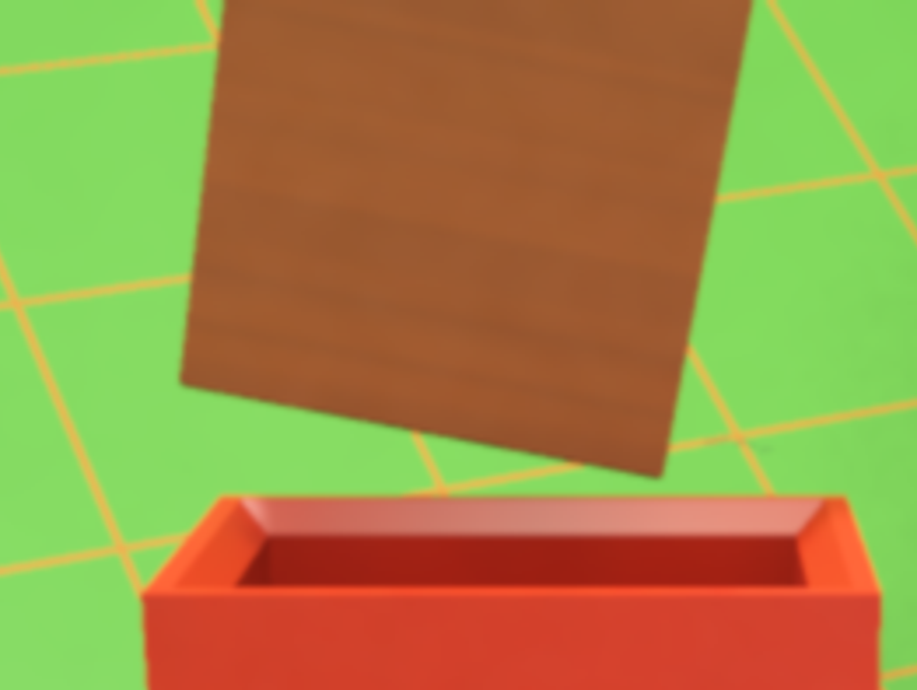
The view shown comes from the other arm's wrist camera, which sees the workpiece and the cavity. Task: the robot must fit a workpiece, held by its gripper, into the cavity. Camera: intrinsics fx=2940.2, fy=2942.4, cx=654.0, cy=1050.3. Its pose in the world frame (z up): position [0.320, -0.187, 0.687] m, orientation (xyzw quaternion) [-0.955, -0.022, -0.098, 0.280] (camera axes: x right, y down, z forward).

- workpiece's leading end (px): (440, 396)
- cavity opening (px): (523, 540)
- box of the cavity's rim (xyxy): [211, 504, 816, 582]
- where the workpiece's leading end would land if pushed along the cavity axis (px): (442, 500)
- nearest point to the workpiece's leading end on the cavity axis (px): (521, 429)
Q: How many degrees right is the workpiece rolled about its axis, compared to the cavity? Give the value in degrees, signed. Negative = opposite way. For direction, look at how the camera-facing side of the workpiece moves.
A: -2
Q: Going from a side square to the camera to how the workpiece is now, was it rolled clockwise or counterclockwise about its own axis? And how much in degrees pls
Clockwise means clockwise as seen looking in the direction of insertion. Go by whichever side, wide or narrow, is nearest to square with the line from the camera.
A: clockwise, 4°
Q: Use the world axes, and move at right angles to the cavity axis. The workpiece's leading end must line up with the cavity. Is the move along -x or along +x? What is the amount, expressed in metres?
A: +x, 0.0034 m
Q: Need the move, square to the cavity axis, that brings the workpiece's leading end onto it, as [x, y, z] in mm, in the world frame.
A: [3.4, -10.1, 8.4]
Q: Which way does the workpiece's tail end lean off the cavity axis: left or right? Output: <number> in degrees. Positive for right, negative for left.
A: 10
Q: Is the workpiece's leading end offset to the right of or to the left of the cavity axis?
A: left
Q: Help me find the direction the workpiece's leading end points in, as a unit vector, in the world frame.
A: [-0.02, -0.52, -0.85]
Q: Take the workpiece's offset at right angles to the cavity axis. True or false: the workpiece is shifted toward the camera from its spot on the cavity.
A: False
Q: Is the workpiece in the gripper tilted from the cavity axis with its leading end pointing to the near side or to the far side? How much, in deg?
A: far side, 6°
